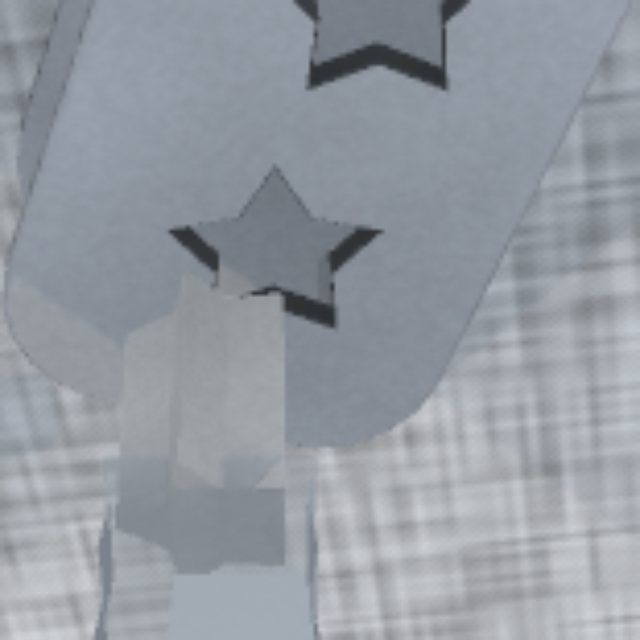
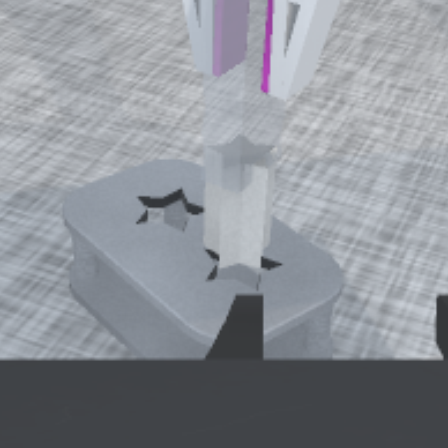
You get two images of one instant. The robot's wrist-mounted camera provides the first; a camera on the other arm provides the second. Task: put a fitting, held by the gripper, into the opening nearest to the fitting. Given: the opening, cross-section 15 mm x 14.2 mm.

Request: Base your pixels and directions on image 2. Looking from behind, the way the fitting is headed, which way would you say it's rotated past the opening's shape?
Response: Counterclockwise.
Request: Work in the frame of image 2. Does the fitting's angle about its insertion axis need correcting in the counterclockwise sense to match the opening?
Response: No.
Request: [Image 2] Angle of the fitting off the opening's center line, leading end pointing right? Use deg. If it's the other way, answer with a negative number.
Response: 0.0
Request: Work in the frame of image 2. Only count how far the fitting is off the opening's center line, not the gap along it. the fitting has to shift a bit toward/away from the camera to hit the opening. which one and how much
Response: away, 4.7 mm
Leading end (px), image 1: (212, 332)
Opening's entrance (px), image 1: (273, 258)
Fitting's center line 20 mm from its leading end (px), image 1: (209, 522)
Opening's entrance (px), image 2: (240, 264)
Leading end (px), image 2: (237, 252)
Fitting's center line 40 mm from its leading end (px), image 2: (248, 39)
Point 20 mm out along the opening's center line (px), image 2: (245, 172)
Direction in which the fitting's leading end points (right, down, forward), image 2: [-0.07, 0.75, 0.66]
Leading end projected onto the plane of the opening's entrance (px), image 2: (235, 279)
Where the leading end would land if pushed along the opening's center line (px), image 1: (213, 278)
